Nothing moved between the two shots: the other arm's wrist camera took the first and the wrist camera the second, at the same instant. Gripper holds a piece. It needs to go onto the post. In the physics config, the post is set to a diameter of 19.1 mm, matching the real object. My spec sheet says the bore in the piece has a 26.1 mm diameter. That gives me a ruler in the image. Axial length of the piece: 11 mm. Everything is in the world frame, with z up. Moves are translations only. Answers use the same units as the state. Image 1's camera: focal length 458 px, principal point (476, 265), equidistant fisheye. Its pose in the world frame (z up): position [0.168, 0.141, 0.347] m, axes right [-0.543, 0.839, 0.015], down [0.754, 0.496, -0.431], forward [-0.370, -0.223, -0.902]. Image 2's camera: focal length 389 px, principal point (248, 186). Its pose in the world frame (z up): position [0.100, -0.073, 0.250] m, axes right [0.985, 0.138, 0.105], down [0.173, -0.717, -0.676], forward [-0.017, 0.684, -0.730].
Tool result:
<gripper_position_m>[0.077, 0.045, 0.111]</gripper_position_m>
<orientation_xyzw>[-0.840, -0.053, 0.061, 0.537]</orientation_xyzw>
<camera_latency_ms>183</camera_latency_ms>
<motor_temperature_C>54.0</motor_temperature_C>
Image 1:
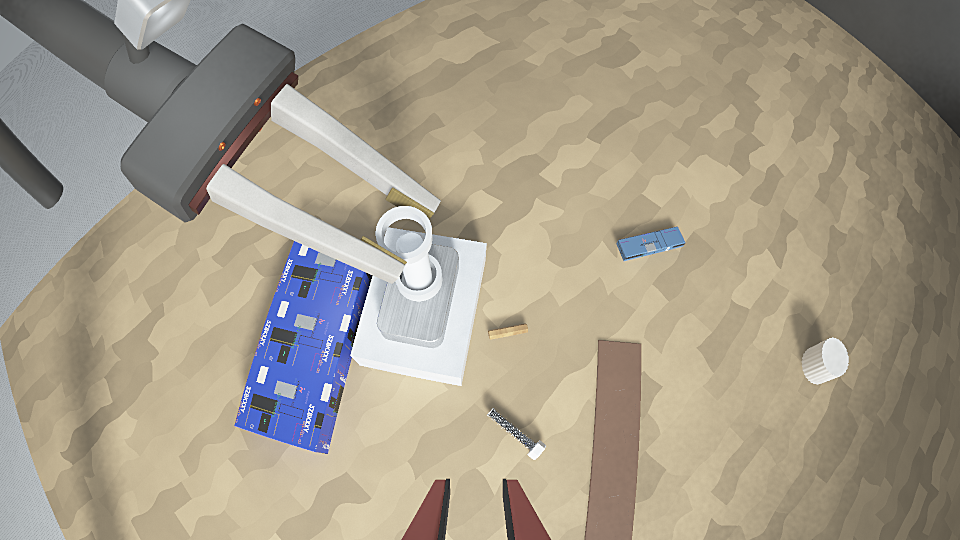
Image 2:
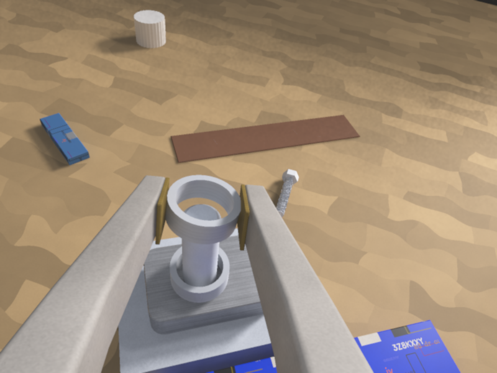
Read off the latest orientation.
[-0.840, -0.053, 0.061, 0.537]
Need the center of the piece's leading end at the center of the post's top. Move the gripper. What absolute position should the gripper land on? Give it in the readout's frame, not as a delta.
[0.076, 0.048, 0.107]
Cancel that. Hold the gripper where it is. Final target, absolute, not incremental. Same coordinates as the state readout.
[0.077, 0.045, 0.111]
